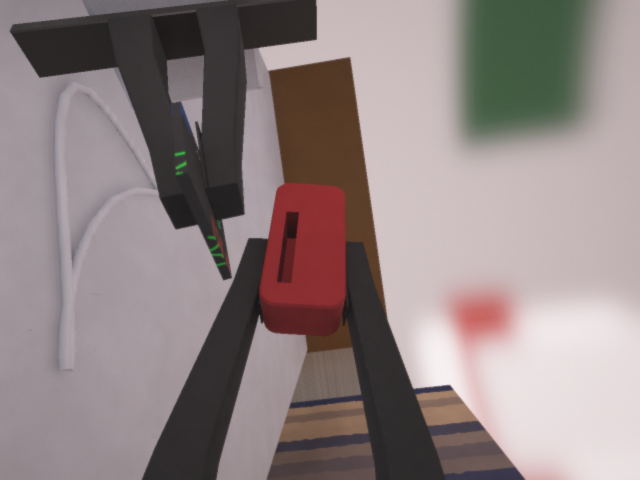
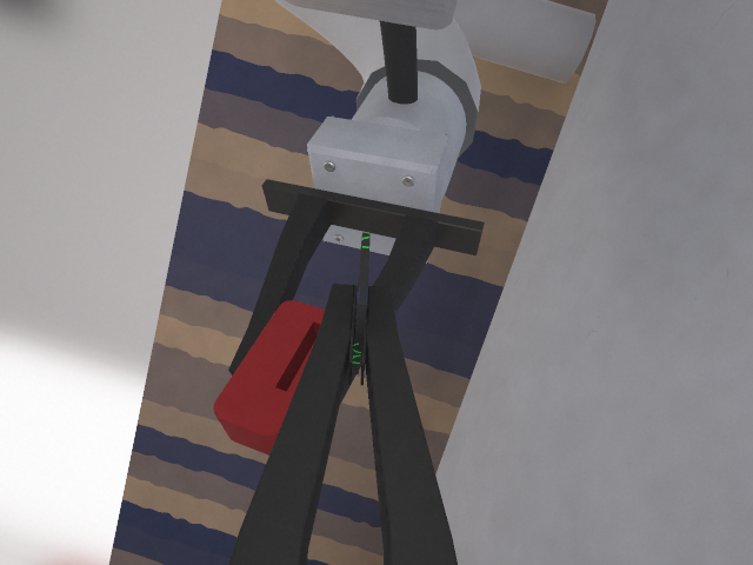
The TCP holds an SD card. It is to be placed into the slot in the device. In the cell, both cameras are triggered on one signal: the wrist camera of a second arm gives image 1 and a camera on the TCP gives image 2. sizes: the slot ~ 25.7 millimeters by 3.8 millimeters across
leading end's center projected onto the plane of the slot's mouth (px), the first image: (226, 259)
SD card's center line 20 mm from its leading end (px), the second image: (361, 296)
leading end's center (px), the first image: (221, 242)
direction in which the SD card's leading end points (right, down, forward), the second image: [-0.09, 0.65, 0.75]
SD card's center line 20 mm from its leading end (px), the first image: (198, 182)
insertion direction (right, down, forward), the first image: [-0.05, 0.63, 0.77]
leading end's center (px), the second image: (356, 338)
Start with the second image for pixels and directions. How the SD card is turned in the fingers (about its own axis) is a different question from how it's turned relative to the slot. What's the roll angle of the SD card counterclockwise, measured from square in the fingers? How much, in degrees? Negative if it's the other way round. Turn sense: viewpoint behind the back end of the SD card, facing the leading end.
0
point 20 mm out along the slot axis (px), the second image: (291, 314)
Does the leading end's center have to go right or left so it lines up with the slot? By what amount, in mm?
17.5 mm left
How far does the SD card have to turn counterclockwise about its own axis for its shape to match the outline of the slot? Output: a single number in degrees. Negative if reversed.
-19
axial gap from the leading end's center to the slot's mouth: 7.6 mm
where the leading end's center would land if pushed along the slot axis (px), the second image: (357, 352)
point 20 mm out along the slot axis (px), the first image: (287, 192)
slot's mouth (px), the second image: (300, 354)
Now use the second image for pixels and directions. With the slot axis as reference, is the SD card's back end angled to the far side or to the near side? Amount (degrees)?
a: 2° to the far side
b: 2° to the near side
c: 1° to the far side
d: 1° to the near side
b
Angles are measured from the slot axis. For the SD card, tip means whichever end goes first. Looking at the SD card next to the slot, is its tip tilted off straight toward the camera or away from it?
Its tip is tilted off away from the camera.
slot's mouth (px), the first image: (288, 244)
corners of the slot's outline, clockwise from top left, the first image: (286, 211), (299, 212), (291, 283), (276, 282)
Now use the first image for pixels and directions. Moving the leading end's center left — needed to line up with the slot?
no
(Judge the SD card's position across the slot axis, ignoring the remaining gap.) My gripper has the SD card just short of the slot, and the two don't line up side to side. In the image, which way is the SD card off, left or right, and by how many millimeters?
Left, 17.5 mm
